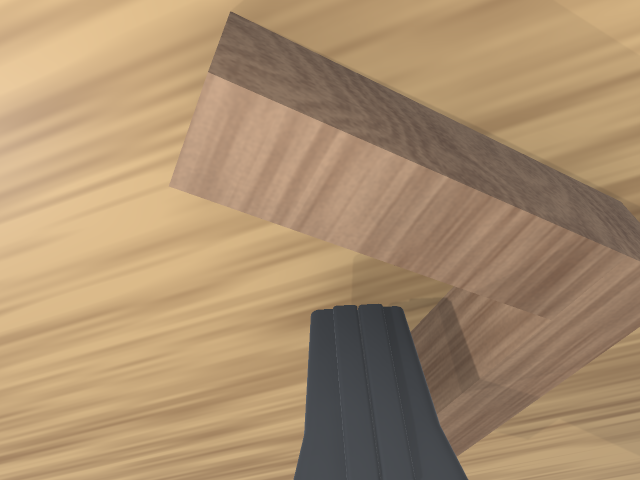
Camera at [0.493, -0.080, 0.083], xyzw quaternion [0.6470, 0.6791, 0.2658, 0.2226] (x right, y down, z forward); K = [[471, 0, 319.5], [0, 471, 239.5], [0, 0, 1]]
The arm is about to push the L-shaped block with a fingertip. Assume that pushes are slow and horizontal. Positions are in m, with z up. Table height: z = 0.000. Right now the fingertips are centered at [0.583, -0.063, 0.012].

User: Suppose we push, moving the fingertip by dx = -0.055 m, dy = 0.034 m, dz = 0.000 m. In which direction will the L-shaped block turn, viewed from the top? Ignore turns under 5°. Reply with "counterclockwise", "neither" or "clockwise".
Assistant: clockwise
